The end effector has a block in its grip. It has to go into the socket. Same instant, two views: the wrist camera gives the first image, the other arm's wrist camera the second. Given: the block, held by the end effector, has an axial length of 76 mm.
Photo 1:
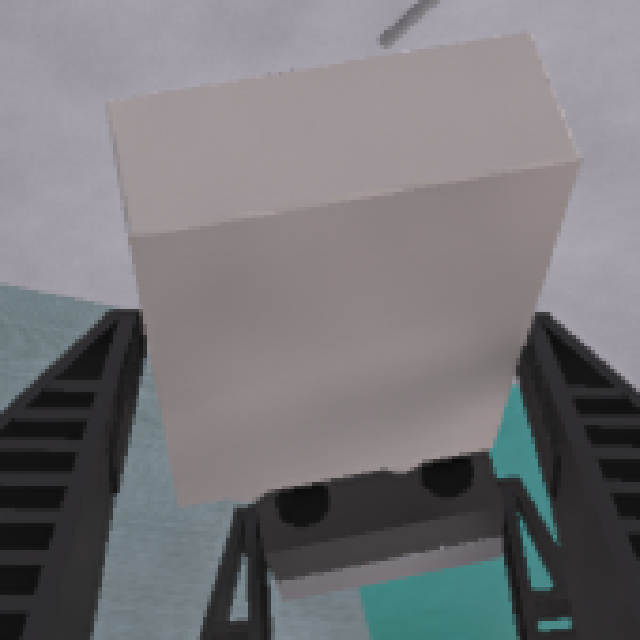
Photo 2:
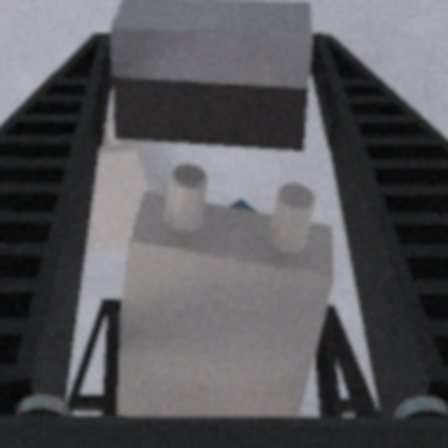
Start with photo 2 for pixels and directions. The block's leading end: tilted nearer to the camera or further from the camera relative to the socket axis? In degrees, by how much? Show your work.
Leading end at (243, 183)
50 mm back along its center line: (210, 361)
If it were straight, that would be at (235, 364)
The difference has a component of 0.8 px further from the camera
At about 3.67 px/mm, that's 0.8 / 3.67 = 0.2 mm
Its tail end leans asin(0.2 / 50) = 0° that way
So: 0°
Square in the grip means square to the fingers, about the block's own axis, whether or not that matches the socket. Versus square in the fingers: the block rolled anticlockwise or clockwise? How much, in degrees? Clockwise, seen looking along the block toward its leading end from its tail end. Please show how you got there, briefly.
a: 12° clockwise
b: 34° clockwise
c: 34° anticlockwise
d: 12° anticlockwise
Across its leading end, its midline runs from (171, 170) to (315, 197)
Square in the fingers, that would run from (170, 180) to (314, 186)
So it's rolled about 12° anticlockwise
So: d
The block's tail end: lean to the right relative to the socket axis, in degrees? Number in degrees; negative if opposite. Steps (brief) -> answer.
Leading end at (243, 183)
50 mm back along its center line: (210, 361)
If it were straight, that would be at (235, 364)
The difference has a component of 25.5 px to the left
At about 4.47 px/mm, that's 25.5 / 4.47 = 5.7 mm
Its tail end leans asin(5.7 / 50) = 7° that way, so its leading end points to the right
So: -7
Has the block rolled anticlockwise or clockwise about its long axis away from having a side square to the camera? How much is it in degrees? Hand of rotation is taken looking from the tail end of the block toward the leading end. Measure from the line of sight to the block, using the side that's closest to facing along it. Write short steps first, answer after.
Across its leading end, its midline runs from (171, 170) to (315, 197)
Square to the camera, that would run from (171, 169) to (315, 198)
So it's rolled about 2° clockwise
So: clockwise, 2°
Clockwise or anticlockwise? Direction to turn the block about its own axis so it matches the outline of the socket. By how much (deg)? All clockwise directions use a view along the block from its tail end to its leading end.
clockwise, 2°
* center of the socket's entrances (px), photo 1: (374, 485)
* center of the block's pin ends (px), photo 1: (321, 462)
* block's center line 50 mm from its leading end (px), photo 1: (331, 276)
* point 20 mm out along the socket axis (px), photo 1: (365, 431)
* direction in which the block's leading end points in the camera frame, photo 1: [0.03, 0.53, 0.85]
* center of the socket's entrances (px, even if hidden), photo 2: (211, 124)
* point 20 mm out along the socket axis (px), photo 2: (209, 207)
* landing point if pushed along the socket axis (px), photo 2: (245, 127)
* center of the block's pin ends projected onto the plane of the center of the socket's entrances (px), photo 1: (330, 496)
